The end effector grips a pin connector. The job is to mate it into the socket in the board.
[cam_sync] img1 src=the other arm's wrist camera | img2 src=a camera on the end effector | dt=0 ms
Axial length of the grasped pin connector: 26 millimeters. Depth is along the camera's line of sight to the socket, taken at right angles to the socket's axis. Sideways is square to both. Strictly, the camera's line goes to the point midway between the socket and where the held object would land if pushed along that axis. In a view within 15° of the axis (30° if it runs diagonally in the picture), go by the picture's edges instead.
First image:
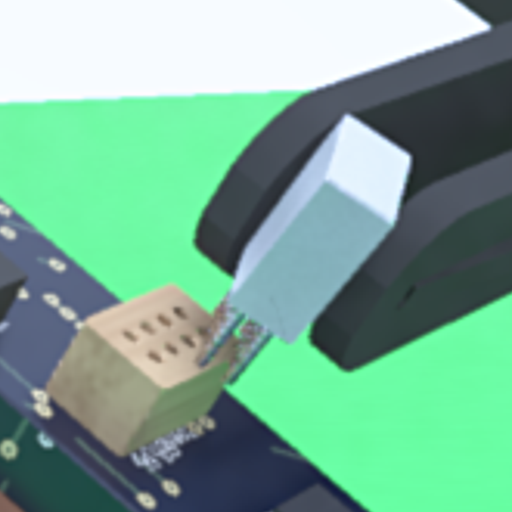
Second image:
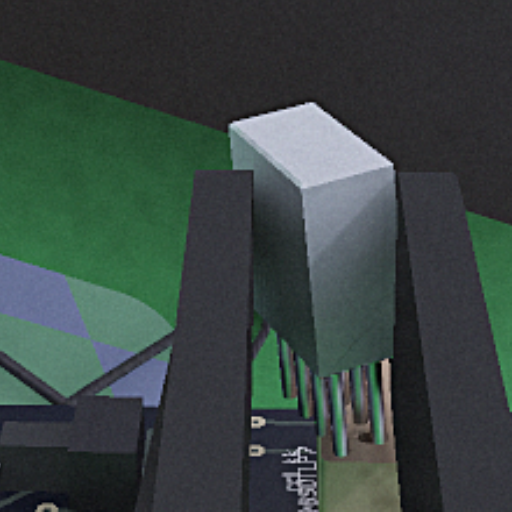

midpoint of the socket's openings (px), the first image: (169, 334)
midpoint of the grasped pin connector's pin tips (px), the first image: (222, 348)
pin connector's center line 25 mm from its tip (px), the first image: (365, 173)
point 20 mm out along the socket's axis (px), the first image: (264, 182)
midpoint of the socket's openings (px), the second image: (385, 403)
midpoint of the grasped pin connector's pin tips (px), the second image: (333, 416)
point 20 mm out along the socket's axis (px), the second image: (391, 195)
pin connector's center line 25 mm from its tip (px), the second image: (308, 150)
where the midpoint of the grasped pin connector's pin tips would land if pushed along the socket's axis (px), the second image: (333, 425)
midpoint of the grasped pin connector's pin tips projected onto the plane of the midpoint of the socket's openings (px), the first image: (218, 353)

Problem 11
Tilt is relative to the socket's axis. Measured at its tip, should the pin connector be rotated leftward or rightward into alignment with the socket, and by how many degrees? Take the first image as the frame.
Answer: Rightward, 6°

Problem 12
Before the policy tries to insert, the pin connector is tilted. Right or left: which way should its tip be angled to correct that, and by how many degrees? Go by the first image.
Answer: Right, 6 degrees

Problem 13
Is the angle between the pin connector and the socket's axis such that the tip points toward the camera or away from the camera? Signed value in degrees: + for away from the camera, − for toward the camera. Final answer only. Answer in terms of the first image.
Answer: +1

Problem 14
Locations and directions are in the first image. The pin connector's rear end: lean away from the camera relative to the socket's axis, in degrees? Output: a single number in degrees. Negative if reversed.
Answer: -1

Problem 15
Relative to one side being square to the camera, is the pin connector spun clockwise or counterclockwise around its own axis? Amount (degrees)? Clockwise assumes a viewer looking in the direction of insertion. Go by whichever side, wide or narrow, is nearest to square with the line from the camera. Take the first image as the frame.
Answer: counterclockwise, 10 deg

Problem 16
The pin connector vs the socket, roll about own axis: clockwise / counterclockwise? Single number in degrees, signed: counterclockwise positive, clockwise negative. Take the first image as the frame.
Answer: +24

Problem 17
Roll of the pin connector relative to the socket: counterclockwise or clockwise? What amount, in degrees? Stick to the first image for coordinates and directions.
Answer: counterclockwise, 24 deg

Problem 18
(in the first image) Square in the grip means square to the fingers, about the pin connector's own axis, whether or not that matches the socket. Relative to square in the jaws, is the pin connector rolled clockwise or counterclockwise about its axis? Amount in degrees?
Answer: counterclockwise, 24 deg

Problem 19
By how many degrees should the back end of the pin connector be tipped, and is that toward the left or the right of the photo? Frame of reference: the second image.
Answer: 6°, toward the right.
